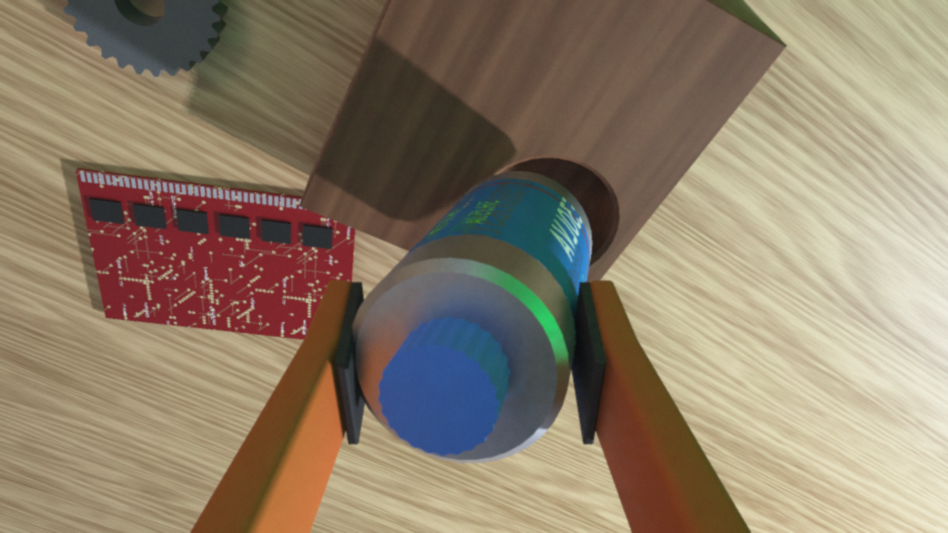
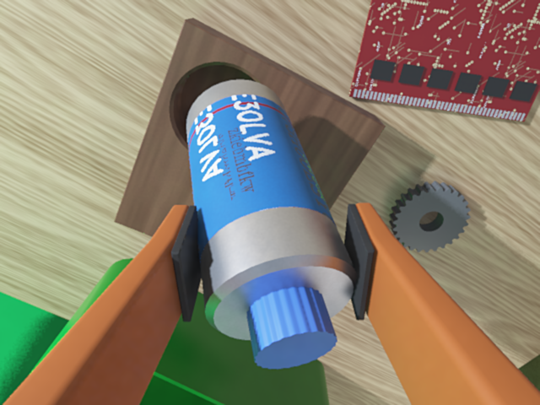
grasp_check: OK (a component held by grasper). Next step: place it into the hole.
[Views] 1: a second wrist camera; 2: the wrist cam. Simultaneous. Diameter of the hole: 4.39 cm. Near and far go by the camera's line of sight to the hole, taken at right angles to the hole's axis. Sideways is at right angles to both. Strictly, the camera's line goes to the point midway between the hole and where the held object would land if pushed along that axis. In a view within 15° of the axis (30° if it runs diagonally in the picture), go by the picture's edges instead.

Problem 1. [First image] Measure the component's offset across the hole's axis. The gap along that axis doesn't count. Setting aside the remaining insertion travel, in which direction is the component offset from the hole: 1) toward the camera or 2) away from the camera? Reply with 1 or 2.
1
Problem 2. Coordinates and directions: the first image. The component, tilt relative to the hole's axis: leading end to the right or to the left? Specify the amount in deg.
9° right
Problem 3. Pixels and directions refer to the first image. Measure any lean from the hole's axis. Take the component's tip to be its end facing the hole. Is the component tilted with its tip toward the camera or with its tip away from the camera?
It's tilted 20° with its tip away from the camera.
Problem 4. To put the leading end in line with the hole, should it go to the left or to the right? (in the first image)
right
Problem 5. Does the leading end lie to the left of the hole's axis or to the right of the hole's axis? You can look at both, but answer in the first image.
left
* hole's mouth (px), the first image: (544, 222)
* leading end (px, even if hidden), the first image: (520, 240)
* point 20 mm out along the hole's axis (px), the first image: (549, 260)
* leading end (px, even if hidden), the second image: (236, 123)
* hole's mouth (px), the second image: (221, 116)
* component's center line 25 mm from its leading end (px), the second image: (246, 160)
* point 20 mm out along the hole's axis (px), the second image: (215, 129)
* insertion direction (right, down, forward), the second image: [0.00, -0.48, 0.88]
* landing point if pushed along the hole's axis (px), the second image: (238, 117)
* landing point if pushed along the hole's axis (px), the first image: (518, 221)
